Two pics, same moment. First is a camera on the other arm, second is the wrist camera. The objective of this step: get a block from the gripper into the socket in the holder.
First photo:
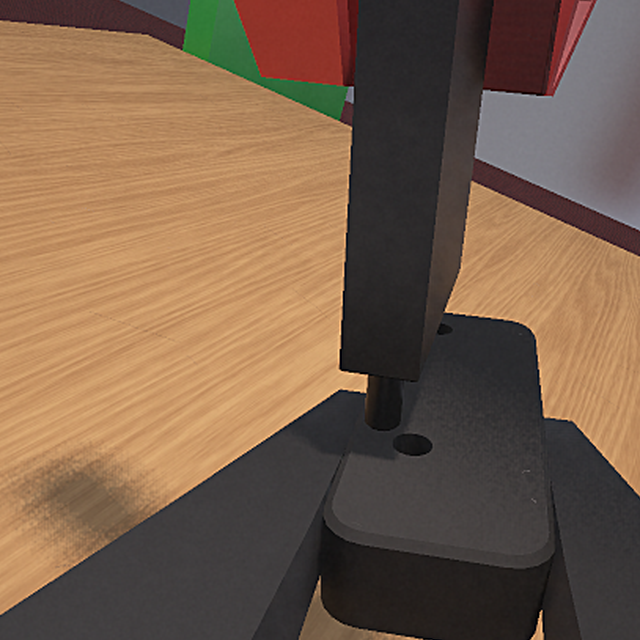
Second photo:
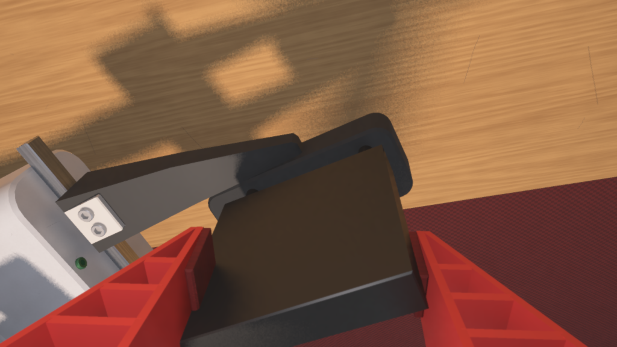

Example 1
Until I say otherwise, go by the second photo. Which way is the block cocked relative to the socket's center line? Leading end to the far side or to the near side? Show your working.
Leading end at (307, 173)
50 mm back along its center line: (298, 257)
If it were straight, that would be at (290, 260)
The difference has a component of 4.5 px to the near side
At about 2.77 px/mm, that's 4.5 / 2.77 = 1.6 mm
Its back end leans asin(1.6 / 50) = 2° that way, so its leading end points to the far side
Final answer: Far side
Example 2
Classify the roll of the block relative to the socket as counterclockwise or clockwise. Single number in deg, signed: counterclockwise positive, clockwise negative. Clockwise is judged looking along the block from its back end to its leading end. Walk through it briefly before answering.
Across its leading end, its midline runs from (247, 196) to (372, 148)
Matched to the socket, that would run from (248, 198) to (371, 146)
So it's rolled about 3° clockwise
Final answer: -3
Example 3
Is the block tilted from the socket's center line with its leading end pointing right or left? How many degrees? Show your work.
Leading end at (307, 173)
50 mm back along its center line: (298, 257)
If it were straight, that would be at (290, 260)
The difference has a component of 7.9 px right
At about 3.59 px/mm, that's 7.9 / 3.59 = 2.2 mm
Its back end leans asin(2.2 / 50) = 3° that way, so its leading end points left
Final answer: Left, 3°
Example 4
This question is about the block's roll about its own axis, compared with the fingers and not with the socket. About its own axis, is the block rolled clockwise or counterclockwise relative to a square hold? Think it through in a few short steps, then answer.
Across its leading end, its midline runs from (247, 196) to (372, 148)
Square in the fingers, that would run from (239, 172) to (377, 174)
So it's rolled about 24° counterclockwise
Final answer: Counterclockwise
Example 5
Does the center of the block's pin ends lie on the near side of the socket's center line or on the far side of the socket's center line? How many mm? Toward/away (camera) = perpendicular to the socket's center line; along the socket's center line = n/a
Near side, 3.2 mm
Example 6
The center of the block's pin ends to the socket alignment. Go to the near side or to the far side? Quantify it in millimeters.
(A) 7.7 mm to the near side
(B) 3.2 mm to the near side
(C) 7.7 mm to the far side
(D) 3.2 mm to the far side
D
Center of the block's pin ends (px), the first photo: (407, 366)
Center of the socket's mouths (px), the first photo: (427, 377)
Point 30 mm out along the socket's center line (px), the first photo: (445, 216)
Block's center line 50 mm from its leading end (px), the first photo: (436, 72)
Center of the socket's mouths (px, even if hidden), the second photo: (312, 179)
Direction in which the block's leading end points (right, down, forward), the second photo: [0.06, -0.45, 0.89]
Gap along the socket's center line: 1.5 mm
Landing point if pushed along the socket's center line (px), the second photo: (308, 171)
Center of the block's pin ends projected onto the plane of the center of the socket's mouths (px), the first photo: (406, 374)
